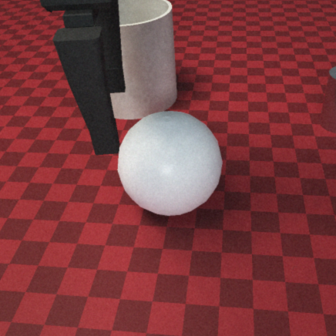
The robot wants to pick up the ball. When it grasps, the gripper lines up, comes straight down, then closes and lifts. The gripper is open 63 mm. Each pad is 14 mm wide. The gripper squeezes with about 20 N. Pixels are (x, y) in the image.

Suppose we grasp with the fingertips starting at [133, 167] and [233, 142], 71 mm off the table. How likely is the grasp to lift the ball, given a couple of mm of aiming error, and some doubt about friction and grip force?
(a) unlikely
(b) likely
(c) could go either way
a
